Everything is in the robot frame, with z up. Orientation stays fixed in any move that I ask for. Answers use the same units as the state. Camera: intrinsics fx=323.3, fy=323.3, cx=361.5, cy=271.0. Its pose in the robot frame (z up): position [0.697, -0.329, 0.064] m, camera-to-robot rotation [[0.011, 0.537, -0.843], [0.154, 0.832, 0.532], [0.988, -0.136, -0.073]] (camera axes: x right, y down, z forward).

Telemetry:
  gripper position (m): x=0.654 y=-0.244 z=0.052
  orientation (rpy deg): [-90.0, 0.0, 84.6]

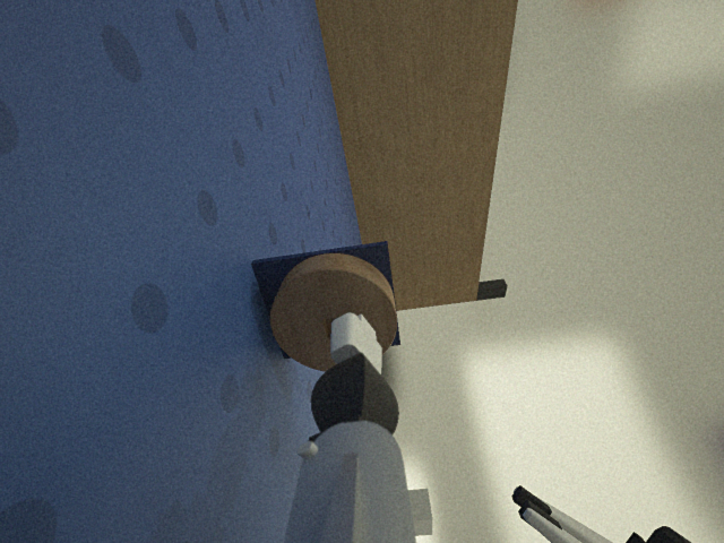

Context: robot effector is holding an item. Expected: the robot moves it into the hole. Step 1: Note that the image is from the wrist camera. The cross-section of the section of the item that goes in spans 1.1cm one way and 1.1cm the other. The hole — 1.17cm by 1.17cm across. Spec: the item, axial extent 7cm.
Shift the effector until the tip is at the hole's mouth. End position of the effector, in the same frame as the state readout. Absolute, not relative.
x=0.640 y=-0.233 z=0.040
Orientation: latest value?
[-90.0, 0.0, 84.6]
